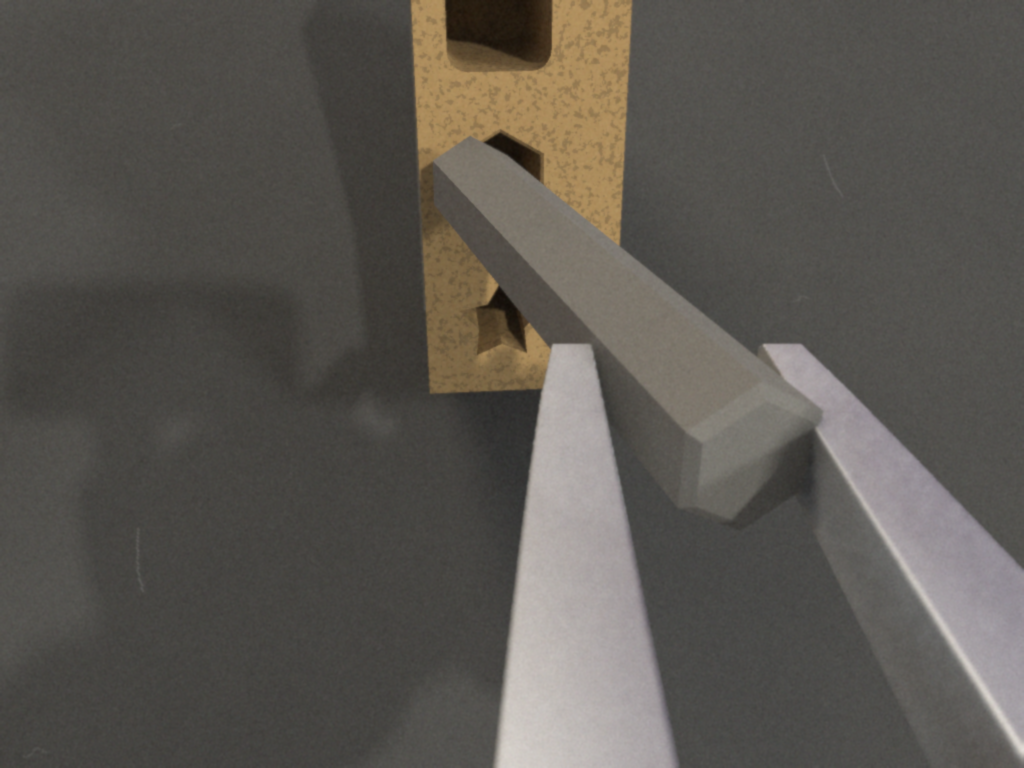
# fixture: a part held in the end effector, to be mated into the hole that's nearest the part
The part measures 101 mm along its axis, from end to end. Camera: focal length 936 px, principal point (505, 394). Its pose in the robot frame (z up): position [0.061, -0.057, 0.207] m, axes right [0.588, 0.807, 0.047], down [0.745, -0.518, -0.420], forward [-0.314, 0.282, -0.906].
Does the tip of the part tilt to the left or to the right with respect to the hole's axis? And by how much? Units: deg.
left, 12°

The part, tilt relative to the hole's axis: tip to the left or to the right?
left

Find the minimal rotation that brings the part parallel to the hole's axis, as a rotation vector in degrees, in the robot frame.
[6, -5, -9]

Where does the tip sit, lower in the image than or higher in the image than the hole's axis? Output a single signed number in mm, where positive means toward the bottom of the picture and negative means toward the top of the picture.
-2

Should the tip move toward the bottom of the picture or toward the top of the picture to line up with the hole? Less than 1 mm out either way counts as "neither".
down

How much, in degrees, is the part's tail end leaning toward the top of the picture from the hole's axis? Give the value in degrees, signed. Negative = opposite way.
-1

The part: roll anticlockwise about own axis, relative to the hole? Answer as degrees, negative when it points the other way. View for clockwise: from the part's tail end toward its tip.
0

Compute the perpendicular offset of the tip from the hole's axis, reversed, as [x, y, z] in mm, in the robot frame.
[4.2, 4.6, -1.5]
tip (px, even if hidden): (469, 178)
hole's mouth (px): (500, 180)
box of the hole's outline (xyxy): [459, 135, 540, 222]
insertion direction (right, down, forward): [-0.08, -0.45, 0.89]
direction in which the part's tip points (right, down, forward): [-0.29, -0.45, 0.85]
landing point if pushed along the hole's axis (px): (467, 170)
